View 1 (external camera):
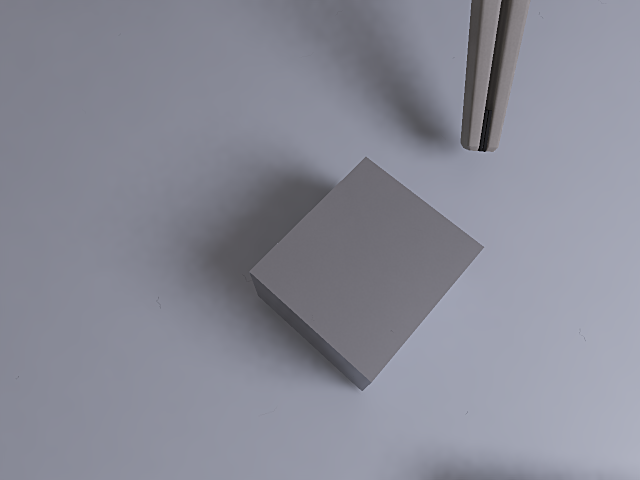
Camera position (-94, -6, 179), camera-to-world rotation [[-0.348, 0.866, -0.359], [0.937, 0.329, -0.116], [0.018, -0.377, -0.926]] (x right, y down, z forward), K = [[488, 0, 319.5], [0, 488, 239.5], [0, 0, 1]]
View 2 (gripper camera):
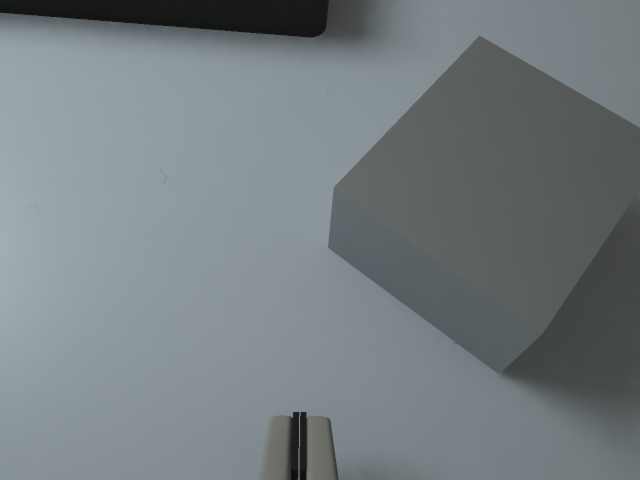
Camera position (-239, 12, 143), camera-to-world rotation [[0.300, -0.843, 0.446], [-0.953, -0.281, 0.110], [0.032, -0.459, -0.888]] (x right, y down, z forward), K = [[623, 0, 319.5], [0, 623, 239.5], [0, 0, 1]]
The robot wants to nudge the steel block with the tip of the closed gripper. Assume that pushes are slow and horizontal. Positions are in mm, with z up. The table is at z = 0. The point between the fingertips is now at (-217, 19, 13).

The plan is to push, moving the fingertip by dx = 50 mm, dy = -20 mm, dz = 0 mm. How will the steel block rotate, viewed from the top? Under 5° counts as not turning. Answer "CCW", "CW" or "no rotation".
no rotation

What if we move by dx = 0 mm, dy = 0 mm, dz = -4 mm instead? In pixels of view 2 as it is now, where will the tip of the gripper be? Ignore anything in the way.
(299, 438)

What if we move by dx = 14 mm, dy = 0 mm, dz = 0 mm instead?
(319, 372)
